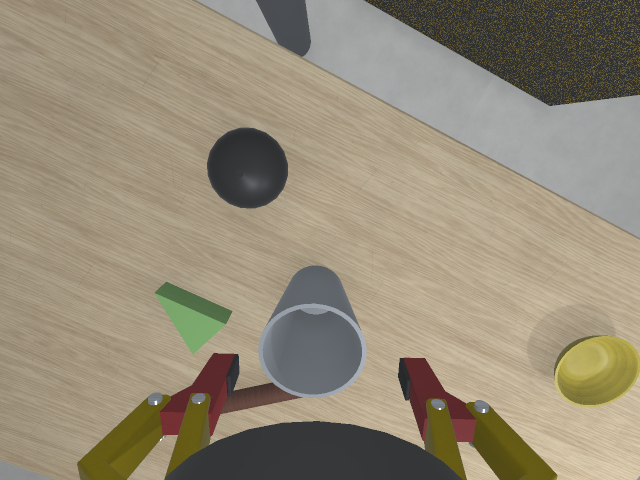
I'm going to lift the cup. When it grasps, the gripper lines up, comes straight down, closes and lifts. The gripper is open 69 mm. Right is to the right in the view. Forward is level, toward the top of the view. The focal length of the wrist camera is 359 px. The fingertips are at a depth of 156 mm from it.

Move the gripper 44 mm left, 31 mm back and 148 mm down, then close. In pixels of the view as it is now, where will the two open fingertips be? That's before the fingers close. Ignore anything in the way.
[229, 287] and [310, 289]

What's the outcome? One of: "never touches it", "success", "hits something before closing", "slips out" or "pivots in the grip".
hits something before closing
